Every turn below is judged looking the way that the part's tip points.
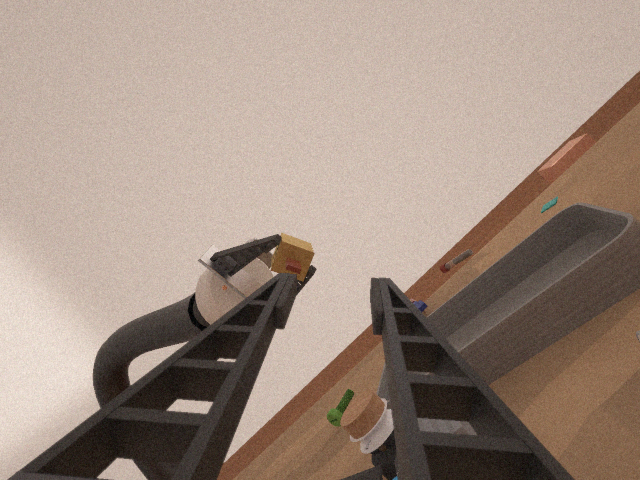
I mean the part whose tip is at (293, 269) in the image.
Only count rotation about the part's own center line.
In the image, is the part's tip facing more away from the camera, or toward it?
toward

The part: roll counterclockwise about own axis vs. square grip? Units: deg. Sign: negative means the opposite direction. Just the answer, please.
-22.6
